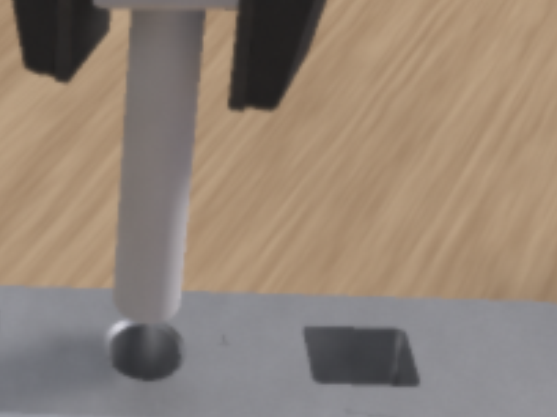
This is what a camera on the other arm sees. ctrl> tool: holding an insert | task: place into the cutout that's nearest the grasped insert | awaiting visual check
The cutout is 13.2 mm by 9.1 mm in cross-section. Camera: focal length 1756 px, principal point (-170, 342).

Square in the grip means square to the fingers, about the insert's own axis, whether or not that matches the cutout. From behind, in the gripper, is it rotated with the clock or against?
against
